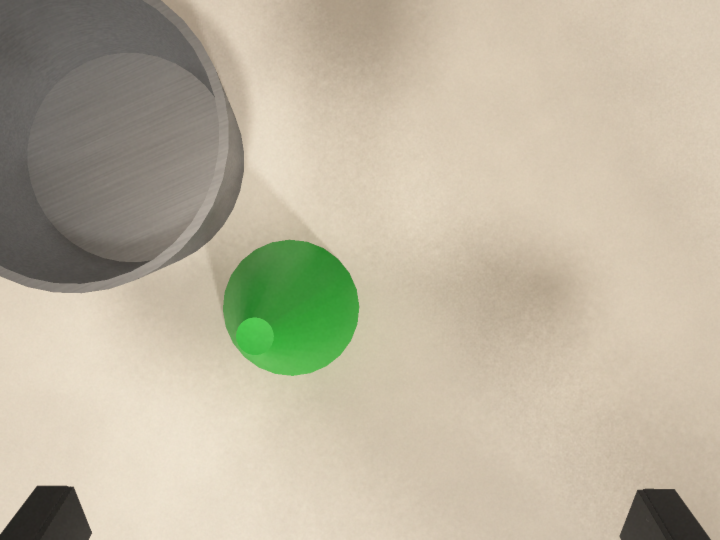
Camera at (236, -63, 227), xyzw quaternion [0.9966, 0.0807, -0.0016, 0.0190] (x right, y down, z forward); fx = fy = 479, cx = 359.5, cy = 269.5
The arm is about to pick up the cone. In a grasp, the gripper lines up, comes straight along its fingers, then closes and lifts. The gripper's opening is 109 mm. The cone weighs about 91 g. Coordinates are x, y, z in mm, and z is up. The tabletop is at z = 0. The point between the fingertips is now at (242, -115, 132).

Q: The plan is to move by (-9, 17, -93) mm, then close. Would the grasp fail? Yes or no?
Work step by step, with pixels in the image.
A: Open fingertips: (203, 336) and (480, 337)
Their height above the table: 39 mm
Way in: clear.
The fingers overlap it by 24 mm from their tips.
Width at the pads: 34 mm
Once gripped, the pads press on it about 20° from head-on.
Weight: about 91 g
Center of mass: (282, 314)
The pads can hold that.
Answer: No

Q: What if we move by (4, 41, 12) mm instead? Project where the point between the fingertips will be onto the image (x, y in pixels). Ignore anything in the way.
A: (412, 320)
